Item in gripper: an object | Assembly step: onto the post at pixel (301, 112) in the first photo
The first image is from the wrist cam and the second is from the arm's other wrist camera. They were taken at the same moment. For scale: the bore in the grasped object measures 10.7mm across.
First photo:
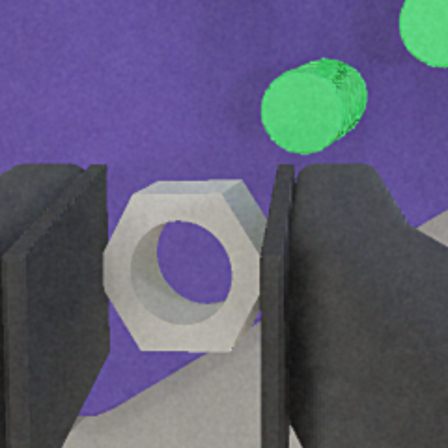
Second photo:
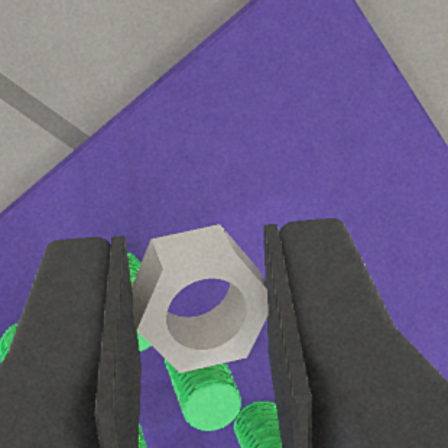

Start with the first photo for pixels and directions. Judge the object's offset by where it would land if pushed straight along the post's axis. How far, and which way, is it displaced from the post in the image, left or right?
7.6 mm left
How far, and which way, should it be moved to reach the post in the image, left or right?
7.6 mm right
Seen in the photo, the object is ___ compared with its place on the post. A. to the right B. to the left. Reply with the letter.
B
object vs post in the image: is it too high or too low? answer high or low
low
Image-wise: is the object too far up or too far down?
Too far down
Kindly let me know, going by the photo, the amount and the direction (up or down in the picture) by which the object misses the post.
Down, 13.9 mm
